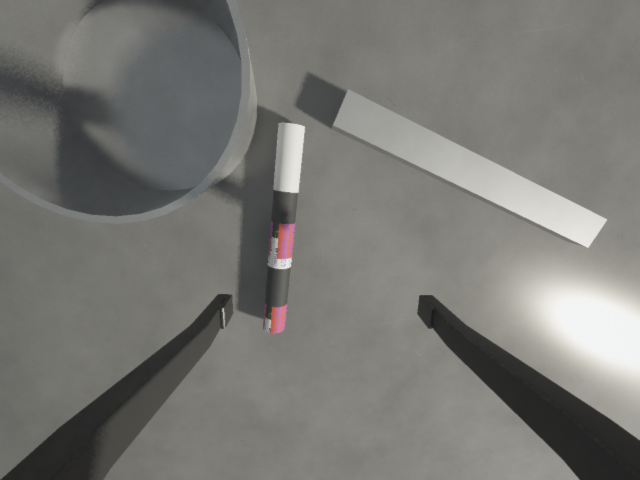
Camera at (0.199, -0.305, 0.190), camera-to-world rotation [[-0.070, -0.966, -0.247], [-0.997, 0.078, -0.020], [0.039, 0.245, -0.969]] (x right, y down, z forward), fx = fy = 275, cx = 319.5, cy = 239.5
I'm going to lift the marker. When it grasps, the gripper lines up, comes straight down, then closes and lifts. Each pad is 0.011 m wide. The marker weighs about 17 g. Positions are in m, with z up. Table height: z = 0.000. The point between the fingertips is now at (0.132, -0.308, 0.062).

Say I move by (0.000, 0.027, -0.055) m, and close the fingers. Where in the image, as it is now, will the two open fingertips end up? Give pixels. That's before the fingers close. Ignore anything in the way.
(214, 270) and (350, 271)

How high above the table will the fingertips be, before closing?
0.007 m

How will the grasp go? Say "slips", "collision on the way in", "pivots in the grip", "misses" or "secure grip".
secure grip

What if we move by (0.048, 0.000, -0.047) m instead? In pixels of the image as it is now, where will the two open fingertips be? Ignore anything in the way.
(241, 199) and (391, 202)

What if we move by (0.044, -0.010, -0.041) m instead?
(256, 205) and (409, 207)

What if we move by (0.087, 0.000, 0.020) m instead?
(181, 108) and (443, 116)

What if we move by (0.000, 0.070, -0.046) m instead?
(145, 279) and (289, 280)
